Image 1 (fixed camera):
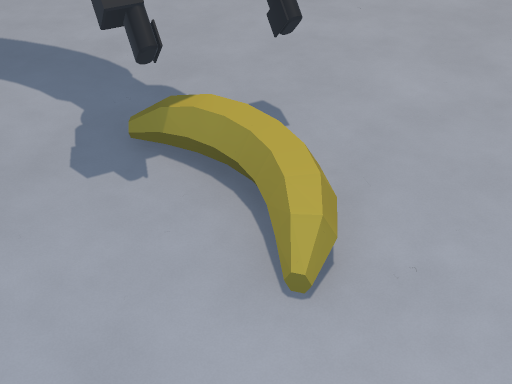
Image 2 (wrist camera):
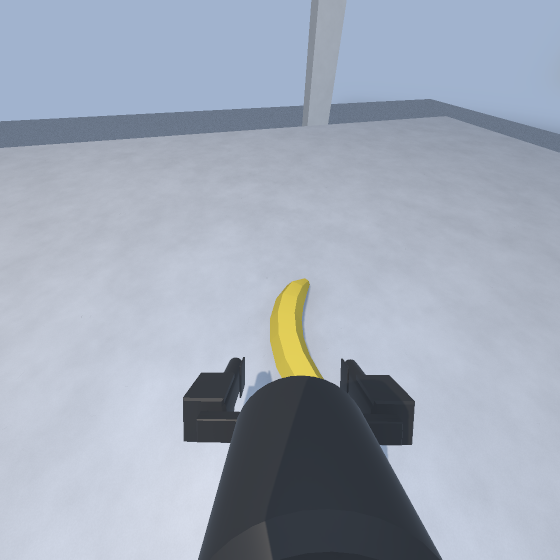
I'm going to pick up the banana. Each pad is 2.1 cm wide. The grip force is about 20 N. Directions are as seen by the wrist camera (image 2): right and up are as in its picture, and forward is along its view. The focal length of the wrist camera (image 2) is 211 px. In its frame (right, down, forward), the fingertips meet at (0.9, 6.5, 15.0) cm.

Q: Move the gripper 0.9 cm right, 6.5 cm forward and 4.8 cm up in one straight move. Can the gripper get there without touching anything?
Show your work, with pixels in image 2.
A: Path of the gripper's tip: (292, 371) to (298, 297)
Height above the table: 5.7 cm to 3.9 cm
Nothing is in the way.
Answer: Yes.

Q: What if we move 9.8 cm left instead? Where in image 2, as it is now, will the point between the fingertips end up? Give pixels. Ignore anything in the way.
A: (154, 371)

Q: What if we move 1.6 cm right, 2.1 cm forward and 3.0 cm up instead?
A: (310, 323)

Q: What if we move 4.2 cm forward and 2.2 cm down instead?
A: (289, 375)

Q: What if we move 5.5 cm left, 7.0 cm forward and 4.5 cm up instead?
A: (235, 300)
